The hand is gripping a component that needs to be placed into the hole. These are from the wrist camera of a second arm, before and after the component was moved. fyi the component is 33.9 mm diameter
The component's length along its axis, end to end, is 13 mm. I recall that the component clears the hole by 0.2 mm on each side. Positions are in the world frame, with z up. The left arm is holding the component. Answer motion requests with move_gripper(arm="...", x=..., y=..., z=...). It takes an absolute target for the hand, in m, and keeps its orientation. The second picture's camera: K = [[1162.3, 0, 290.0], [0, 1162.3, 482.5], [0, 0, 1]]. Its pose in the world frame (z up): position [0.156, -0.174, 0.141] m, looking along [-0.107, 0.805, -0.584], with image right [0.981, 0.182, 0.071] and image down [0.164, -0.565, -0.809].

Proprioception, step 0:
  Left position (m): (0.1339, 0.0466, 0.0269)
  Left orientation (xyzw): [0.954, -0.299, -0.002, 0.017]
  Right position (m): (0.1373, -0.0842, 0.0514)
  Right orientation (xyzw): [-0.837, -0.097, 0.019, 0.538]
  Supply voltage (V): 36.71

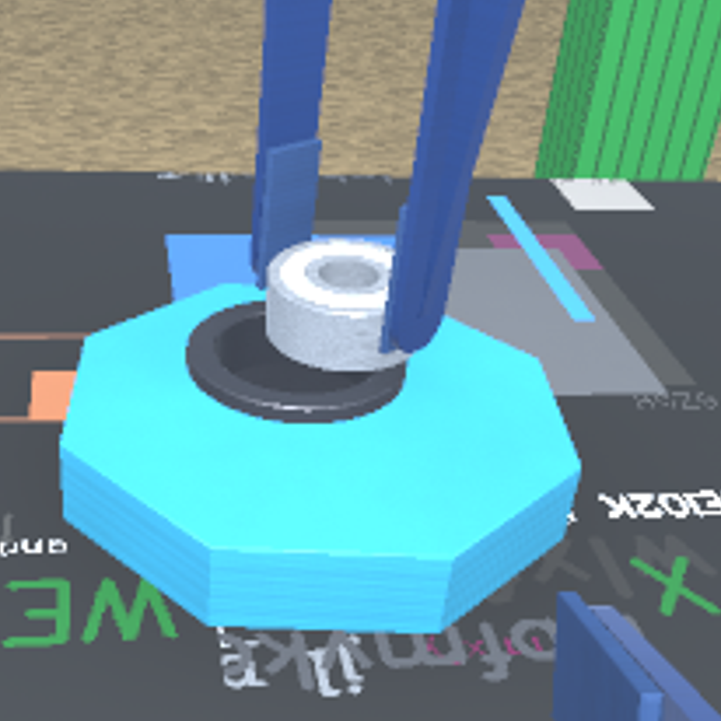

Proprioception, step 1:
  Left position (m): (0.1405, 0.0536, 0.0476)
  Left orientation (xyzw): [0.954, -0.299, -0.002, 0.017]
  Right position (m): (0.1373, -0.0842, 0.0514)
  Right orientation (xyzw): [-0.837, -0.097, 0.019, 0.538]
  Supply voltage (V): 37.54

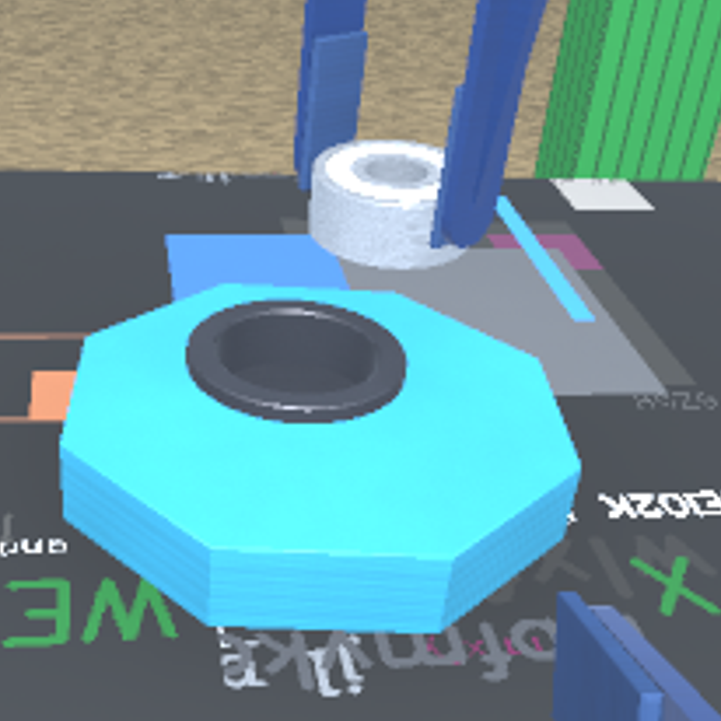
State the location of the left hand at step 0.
(0.1339, 0.0466, 0.0269)
